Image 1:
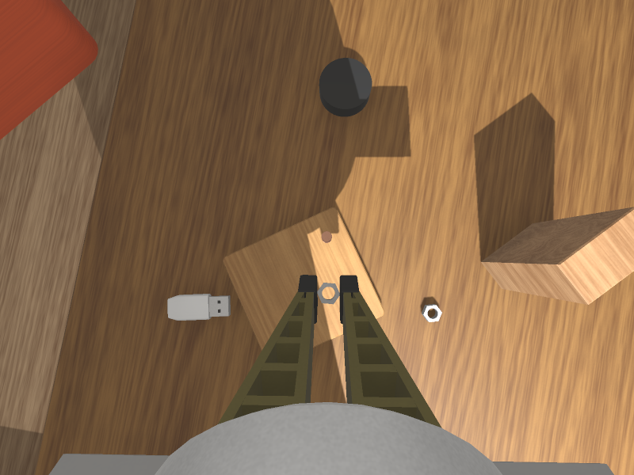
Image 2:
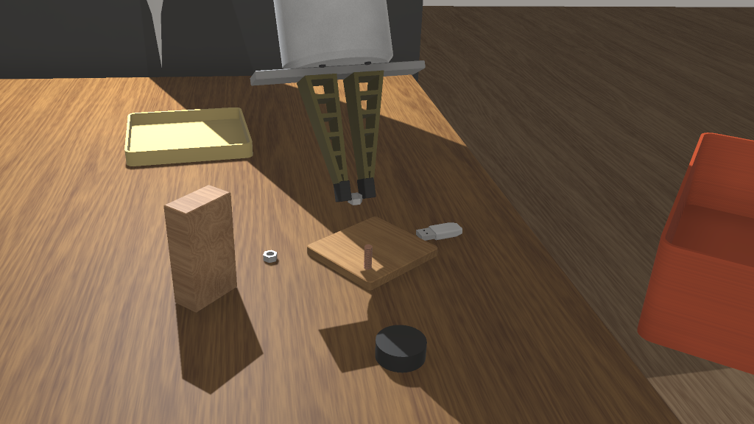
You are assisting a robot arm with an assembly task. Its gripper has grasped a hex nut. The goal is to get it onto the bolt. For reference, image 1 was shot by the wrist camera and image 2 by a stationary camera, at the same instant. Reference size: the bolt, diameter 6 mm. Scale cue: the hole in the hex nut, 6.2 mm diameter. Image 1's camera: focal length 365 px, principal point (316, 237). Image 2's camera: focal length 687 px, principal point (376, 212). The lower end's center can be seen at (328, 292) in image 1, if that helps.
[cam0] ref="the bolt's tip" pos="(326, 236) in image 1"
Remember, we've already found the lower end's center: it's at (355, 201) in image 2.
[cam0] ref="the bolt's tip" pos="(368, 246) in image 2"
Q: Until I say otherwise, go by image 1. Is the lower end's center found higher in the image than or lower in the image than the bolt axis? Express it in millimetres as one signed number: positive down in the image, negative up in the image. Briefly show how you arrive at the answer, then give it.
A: Lower end at (328, 292), bolt at (326, 236)
Gap along the axis ≈ 22.3 mm
Pushed straight on, it lands at (328, 288)
Its miss has a component of 52.4 px down in the image
Scale that way ≈ 1.83 px/mm
Offset = 52.4 / 1.83 = 28.6 mm
Final answer: 28.6
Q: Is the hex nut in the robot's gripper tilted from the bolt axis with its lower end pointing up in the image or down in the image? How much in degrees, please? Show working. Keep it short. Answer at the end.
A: Lower end at (328, 292)
10 mm back along its center line: (328, 293)
If it were straight, that would be at (328, 295)
The difference has a component of 1.2 px up in the image
At about 2.2 px/mm, that's 1.2 / 2.2 = 0.5 mm
Its top leans asin(0.5 / 10) = 3° that way, so its lower end points down in the image
Final answer: 3 degrees down
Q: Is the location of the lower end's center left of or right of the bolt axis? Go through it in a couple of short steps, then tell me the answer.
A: Lower end at (328, 292), bolt at (326, 236)
Gap along the axis ≈ 22.3 mm
Pushed straight on, it lands at (328, 288)
Its miss has a component of 1.6 px right
Scale that way ≈ 1.83 px/mm
Offset = 1.6 / 1.83 = 0.9 mm
Final answer: Right
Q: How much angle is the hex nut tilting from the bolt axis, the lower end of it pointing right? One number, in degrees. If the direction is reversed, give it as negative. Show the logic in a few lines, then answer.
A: Lower end at (328, 292)
10 mm back along its center line: (328, 293)
If it were straight, that would be at (328, 295)
The difference has a component of 0.4 px right
At about 2.19 px/mm, that's 0.4 / 2.19 = 0.2 mm
Its top leans asin(0.2 / 10) = 1° that way, so its lower end points left
Final answer: -1
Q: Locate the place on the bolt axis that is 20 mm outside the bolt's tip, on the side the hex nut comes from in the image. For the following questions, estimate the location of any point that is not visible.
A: (326, 234)
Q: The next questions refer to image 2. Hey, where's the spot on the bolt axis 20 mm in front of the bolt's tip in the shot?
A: (369, 221)
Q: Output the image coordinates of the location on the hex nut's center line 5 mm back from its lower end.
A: (355, 196)
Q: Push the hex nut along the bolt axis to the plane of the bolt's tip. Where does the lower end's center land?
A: (354, 228)
